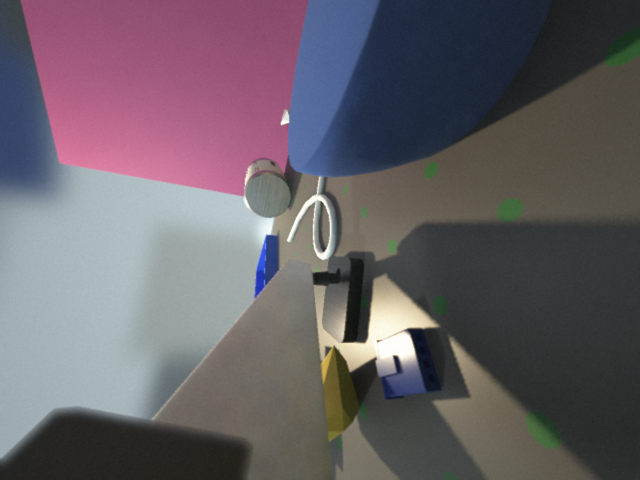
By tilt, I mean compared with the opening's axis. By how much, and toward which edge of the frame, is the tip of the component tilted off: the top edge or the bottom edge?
5° toward the top edge
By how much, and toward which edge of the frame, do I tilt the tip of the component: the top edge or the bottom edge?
5° toward the bottom edge
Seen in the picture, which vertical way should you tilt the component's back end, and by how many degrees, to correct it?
Up, 5°
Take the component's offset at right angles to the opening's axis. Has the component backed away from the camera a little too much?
No
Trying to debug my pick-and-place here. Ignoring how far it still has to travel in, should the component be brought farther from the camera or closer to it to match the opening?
Farther
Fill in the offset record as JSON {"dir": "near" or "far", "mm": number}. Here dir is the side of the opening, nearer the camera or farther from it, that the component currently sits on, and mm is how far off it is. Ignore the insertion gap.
{"dir": "near", "mm": 4.5}
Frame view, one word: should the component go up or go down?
up
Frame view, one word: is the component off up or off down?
down
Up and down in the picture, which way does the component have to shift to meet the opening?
Up
